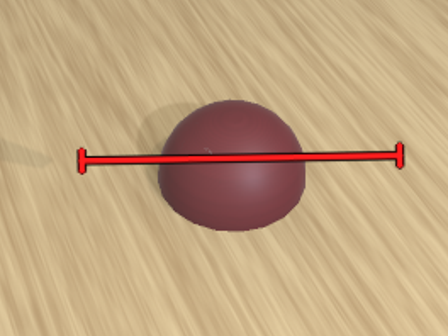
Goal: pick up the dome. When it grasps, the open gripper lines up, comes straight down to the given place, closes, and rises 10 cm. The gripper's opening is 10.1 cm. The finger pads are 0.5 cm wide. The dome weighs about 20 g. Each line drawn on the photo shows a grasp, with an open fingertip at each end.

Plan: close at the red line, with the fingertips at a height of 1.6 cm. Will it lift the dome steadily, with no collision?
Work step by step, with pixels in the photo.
Open fingertips: (81, 160) and (399, 155)
Way in: clear.
The fingers overlap it by 0.8 cm from their tips.
They meet a corner or a slope.
That's too steep for friction to hold.
Answer: No
